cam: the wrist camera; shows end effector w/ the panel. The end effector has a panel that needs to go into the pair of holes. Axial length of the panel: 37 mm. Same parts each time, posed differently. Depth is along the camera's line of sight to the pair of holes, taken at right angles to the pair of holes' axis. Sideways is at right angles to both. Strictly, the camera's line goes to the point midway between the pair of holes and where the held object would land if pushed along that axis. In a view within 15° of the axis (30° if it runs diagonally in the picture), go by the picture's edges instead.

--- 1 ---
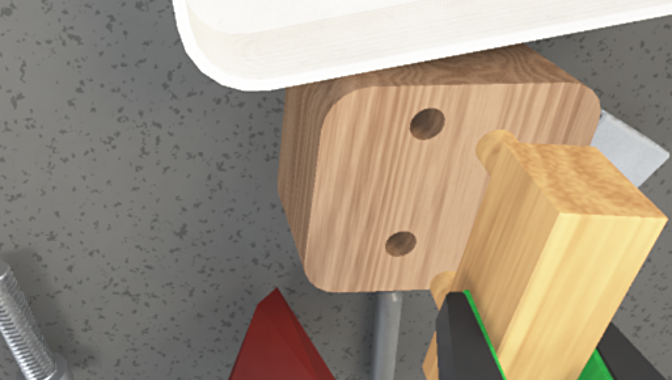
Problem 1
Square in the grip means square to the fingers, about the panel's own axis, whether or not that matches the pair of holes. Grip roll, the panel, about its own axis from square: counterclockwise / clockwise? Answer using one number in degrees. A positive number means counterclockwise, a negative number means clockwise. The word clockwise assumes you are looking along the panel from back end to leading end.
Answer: -3
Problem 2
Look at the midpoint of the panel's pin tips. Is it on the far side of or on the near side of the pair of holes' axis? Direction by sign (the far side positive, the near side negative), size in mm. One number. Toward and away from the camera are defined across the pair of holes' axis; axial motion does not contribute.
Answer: -6.2
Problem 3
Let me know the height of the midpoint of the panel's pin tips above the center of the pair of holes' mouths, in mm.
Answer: 26.0 mm

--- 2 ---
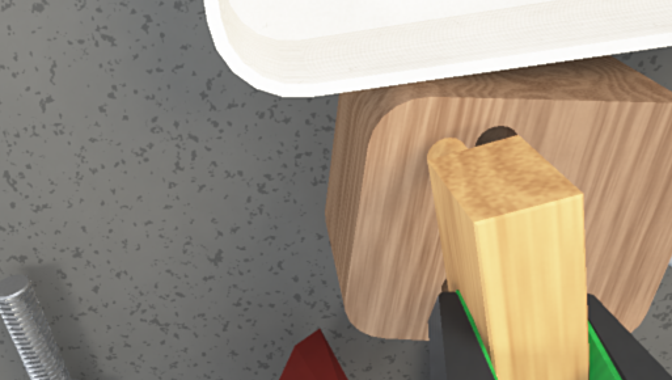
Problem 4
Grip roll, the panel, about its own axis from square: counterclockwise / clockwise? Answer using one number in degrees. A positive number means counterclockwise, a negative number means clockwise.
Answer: 18
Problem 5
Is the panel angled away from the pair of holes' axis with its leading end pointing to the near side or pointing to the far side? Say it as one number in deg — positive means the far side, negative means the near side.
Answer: -3
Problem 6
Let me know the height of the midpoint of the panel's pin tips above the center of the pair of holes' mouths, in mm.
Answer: 2.0 mm

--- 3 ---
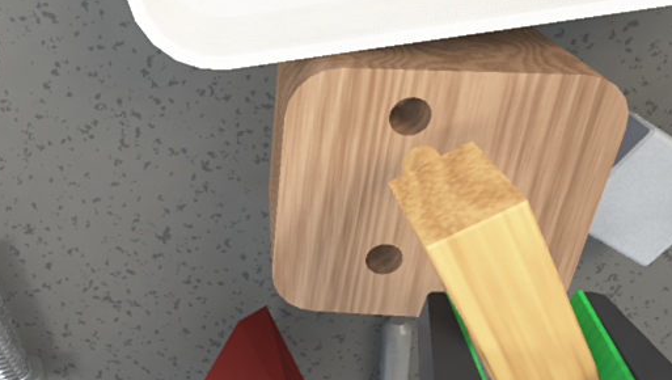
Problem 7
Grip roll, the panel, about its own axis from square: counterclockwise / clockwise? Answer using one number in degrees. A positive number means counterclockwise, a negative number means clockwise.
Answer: 32
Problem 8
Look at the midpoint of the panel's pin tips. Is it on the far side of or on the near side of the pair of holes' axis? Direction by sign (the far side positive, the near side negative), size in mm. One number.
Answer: 9.0
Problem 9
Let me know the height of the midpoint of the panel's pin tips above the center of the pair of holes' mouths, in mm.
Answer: 5.3 mm

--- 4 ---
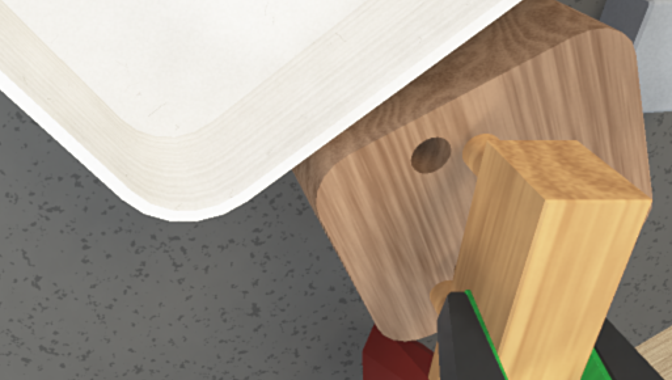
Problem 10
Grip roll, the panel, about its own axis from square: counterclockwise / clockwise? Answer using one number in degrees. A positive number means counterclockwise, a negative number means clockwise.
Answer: 0
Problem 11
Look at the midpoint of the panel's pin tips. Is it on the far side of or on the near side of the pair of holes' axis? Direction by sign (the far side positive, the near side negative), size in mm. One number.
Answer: 0.3
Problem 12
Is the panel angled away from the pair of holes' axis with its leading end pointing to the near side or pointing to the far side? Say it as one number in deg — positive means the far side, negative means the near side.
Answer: 9
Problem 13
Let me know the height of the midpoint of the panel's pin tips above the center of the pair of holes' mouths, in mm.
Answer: 3.6 mm

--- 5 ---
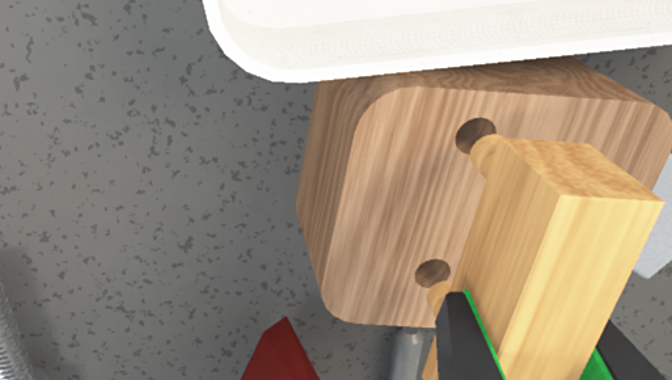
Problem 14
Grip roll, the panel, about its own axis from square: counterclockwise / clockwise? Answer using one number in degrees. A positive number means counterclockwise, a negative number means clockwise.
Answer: -4
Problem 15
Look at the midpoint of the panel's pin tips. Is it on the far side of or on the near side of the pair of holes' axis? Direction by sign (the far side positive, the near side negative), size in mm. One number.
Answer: -0.2
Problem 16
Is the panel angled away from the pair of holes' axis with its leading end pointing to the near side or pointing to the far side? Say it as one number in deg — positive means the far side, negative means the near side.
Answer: 1
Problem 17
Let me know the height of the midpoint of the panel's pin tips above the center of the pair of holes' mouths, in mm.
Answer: 7.1 mm

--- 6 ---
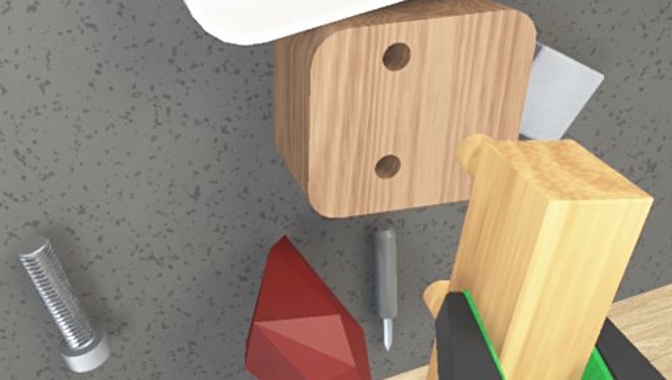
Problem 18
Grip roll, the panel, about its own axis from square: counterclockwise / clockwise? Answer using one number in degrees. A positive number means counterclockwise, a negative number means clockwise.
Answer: 0
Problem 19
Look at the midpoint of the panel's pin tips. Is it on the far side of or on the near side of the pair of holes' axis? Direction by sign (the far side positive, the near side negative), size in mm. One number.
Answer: -9.8
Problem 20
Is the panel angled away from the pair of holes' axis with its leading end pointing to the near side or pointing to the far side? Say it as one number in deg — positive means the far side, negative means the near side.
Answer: 3
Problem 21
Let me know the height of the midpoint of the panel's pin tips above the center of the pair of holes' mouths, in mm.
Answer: 62.1 mm

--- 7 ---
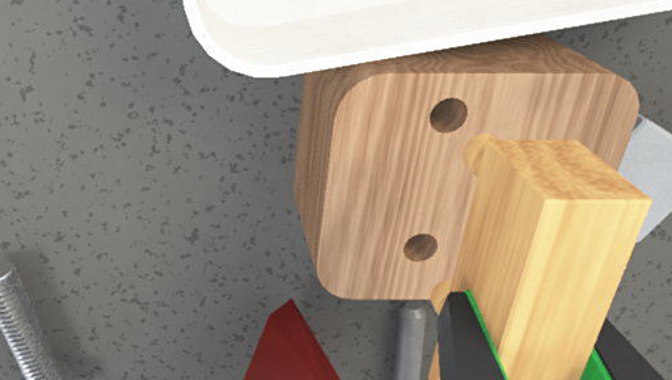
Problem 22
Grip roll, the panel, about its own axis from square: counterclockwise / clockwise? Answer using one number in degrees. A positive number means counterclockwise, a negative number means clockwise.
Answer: 0
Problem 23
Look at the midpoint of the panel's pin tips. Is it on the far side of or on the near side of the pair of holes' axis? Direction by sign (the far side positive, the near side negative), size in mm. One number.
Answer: 0.0
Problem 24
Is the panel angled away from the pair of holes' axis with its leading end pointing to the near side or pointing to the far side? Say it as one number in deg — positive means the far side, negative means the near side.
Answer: 0
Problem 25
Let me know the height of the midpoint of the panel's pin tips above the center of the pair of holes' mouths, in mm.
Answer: 17.6 mm

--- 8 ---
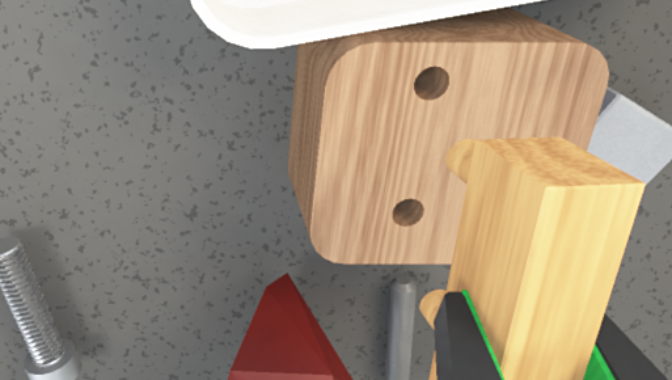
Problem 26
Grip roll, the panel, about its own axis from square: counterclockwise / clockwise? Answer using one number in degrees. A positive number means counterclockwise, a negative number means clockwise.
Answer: 0
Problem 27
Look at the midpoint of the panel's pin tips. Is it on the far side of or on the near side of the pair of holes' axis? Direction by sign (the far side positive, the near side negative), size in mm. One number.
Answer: 2.3
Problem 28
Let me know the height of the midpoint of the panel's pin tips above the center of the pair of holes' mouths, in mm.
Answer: 30.0 mm
